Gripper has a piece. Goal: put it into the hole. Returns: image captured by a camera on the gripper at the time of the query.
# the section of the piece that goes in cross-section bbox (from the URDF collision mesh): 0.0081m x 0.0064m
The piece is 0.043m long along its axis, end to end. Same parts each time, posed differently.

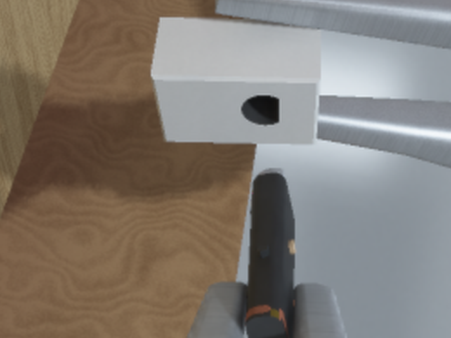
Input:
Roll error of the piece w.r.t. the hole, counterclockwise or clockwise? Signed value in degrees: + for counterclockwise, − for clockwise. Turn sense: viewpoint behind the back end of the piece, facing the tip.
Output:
11.4
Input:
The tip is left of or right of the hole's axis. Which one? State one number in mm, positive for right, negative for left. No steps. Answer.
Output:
2.6
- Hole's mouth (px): [264, 110]
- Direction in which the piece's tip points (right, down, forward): [0.01, -0.50, 0.87]

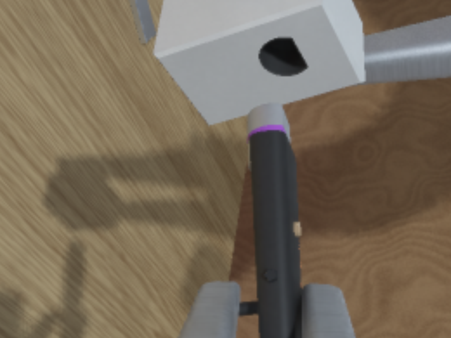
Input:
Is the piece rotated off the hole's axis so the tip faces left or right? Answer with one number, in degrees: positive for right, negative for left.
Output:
-4.9
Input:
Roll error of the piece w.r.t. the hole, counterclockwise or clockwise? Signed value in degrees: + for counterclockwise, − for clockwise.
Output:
-12.9
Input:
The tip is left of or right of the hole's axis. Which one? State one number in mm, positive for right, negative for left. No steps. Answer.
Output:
-1.8
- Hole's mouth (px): [285, 57]
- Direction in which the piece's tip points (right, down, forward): [-0.04, -0.90, 0.43]
